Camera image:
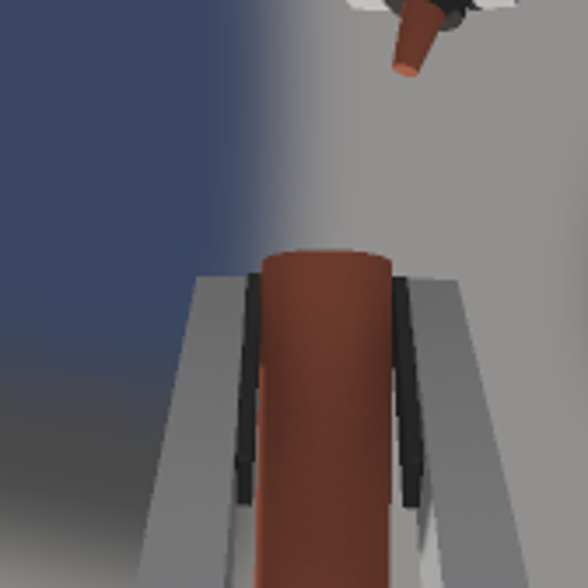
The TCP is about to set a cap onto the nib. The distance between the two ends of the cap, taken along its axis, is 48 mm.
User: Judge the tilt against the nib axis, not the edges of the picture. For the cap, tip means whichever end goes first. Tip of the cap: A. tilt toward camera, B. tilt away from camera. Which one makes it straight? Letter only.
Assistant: B

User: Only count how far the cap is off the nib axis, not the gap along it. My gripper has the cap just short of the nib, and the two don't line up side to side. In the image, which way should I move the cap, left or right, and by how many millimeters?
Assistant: Right, 1.9 mm

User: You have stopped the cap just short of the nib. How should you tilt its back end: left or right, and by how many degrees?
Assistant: Left, 18°

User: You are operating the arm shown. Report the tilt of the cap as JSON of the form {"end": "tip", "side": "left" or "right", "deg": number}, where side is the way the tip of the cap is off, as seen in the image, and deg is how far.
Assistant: {"end": "tip", "side": "left", "deg": 18}
